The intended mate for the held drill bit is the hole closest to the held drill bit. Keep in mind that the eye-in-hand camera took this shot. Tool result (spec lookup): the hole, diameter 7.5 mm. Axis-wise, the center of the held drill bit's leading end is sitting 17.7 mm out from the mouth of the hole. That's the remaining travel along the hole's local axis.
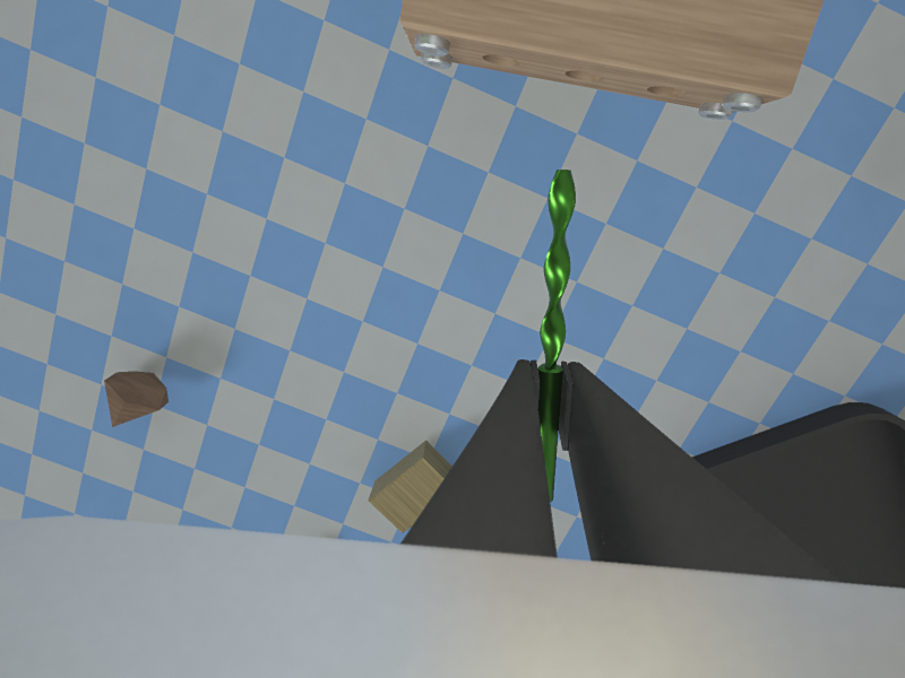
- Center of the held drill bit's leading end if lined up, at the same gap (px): (562, 169)
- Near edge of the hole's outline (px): (585, 71)
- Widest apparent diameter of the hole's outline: 39 px
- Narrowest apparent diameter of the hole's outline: 9 px
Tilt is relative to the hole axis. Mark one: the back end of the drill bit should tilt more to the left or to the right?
left
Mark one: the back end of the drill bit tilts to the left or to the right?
right
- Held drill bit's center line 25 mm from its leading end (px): (555, 289)
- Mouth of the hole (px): (584, 76)
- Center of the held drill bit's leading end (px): (563, 170)
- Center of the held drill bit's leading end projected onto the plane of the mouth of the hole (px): (585, 76)
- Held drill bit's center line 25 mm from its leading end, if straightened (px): (536, 286)
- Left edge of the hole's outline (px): (565, 73)
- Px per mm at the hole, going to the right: 5.2
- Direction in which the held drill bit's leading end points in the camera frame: [0.01, -0.96, -0.27]
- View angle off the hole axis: 78°
